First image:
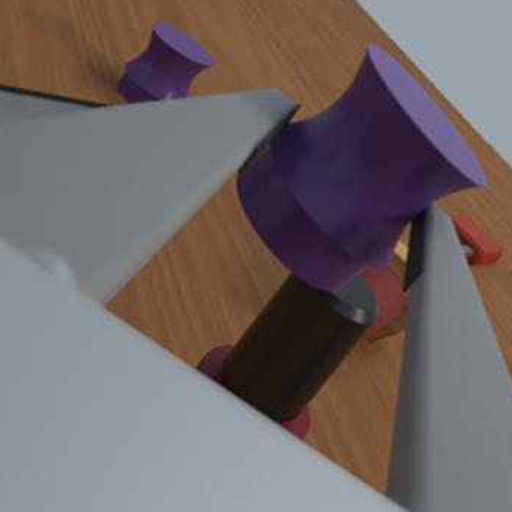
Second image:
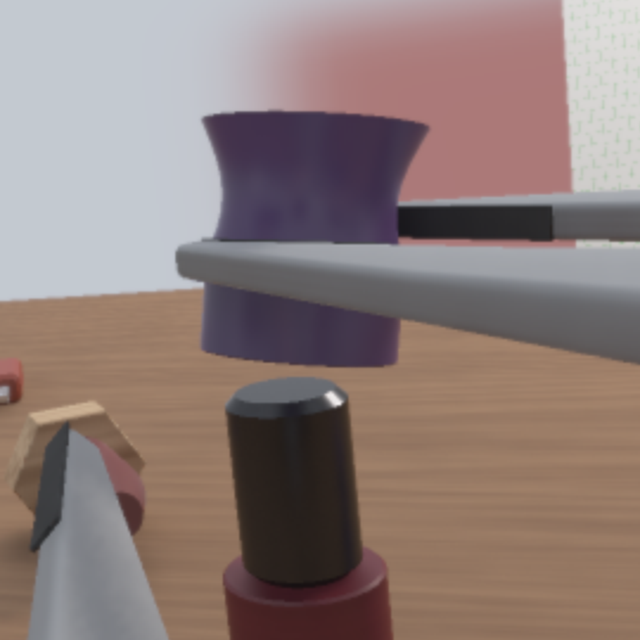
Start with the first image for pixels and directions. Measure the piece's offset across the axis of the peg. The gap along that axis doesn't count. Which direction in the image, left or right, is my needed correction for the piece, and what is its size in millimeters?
Right, 16 mm

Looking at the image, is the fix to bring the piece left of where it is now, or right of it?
The fix is to bring it right.

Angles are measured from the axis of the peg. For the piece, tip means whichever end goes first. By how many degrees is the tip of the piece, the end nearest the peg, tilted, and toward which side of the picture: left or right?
12° to the left

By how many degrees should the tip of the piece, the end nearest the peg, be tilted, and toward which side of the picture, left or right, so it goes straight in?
12° to the right

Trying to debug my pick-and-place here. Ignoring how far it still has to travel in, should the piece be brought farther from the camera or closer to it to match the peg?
Farther

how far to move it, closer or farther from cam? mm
farther, 27 mm

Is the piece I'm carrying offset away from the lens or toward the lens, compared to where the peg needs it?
It's offset toward the lens.
